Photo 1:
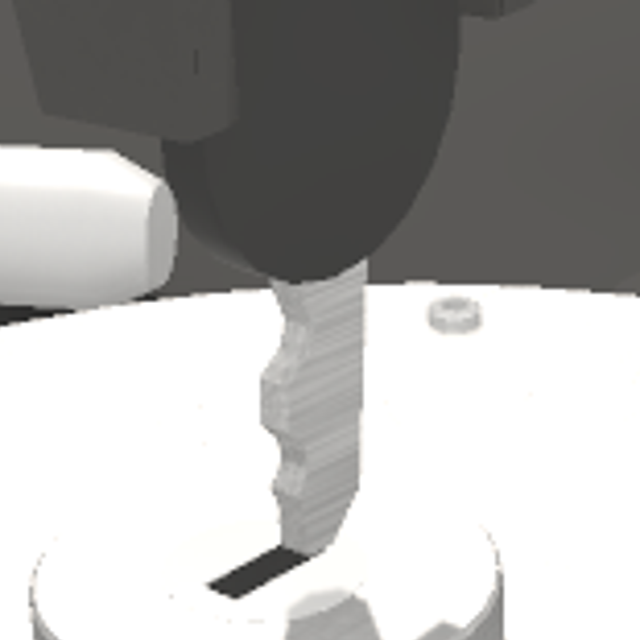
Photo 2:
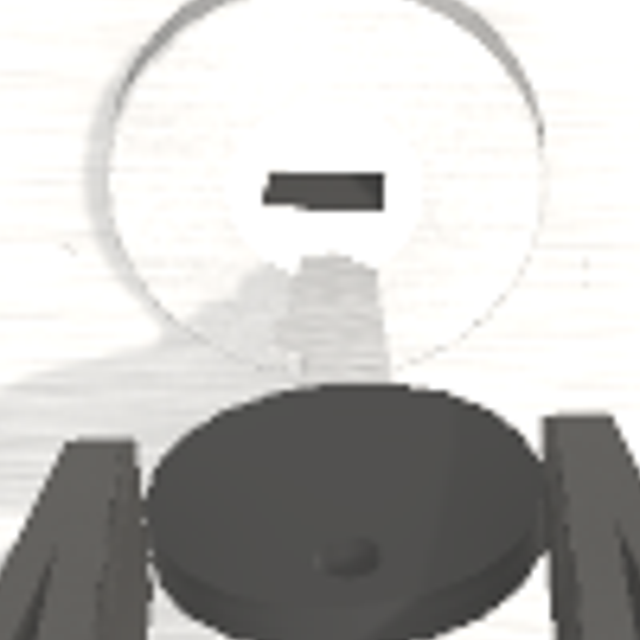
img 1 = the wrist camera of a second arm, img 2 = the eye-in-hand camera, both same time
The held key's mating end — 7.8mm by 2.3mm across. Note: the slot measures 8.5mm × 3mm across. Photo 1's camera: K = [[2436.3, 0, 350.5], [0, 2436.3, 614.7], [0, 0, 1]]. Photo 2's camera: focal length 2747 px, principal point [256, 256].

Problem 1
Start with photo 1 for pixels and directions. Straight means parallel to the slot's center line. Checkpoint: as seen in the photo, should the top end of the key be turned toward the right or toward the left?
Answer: left

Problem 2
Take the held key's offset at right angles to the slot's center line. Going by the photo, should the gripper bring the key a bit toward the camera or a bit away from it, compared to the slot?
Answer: A bit away from the camera, 3.1 mm.

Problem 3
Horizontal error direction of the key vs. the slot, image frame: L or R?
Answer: R

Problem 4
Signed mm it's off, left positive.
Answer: -2.8 mm

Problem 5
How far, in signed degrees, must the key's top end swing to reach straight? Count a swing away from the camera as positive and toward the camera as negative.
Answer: -4°

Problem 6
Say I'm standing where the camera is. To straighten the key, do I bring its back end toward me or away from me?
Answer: Toward
